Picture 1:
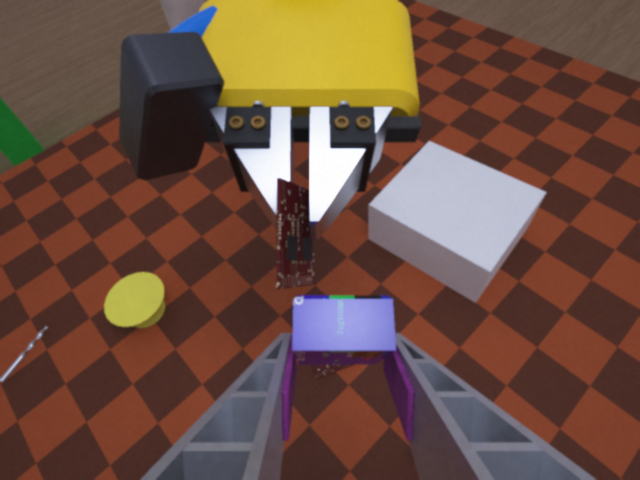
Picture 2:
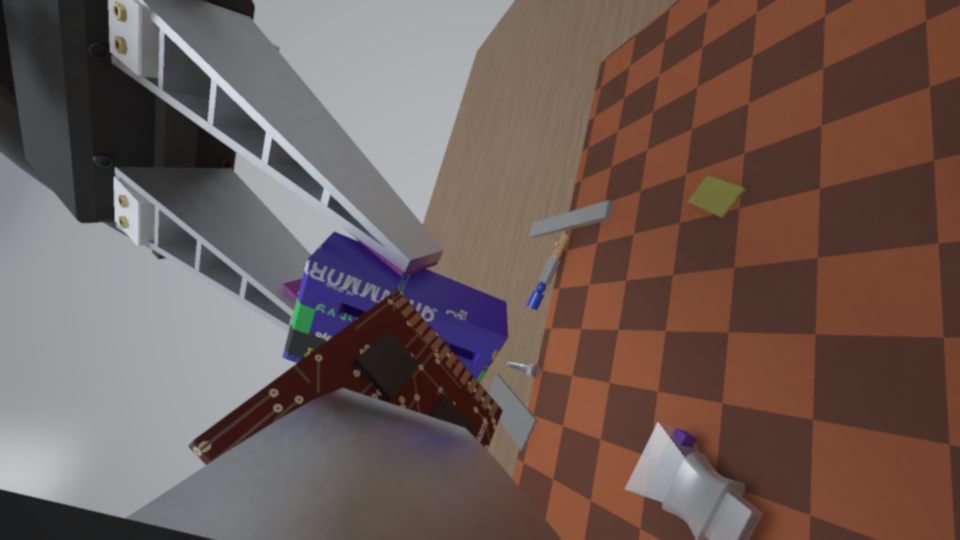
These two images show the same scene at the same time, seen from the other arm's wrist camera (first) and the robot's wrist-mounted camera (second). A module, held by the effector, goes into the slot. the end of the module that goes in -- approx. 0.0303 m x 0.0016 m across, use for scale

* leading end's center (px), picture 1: [296, 286]
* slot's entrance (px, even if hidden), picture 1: [320, 312]
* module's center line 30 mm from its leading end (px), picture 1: [296, 207]
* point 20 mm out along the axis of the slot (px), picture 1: [319, 258]
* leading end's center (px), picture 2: [448, 351]
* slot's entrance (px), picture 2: [410, 334]
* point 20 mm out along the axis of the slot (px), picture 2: [388, 406]
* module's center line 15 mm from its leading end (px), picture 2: [410, 402]
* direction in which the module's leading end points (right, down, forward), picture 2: [0.32, -0.35, 0.88]
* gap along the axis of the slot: 11.1 mm
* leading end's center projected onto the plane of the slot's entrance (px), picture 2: [454, 317]
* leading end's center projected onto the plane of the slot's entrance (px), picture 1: [296, 316]
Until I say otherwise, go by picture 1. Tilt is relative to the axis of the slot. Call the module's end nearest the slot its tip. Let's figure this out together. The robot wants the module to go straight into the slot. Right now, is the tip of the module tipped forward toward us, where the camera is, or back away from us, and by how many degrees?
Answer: Back away from us, 18 degrees.
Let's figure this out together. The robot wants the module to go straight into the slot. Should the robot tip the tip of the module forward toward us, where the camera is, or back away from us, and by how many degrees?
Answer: Forward toward us, 18 degrees.
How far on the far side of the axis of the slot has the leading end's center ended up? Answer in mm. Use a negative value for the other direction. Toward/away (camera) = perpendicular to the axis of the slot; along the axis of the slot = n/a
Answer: 7.1
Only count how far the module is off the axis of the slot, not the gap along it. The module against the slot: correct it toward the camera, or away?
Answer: toward the camera
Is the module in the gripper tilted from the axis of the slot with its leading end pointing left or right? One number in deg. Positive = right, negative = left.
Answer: 1
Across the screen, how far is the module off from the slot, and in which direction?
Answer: 8.5 mm to the left
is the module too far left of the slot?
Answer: yes
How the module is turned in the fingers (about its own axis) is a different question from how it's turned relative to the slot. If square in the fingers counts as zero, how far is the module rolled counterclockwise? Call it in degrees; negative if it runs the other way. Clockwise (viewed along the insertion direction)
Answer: -21
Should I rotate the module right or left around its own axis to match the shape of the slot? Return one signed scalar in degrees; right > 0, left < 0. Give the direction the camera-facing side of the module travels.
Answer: 21
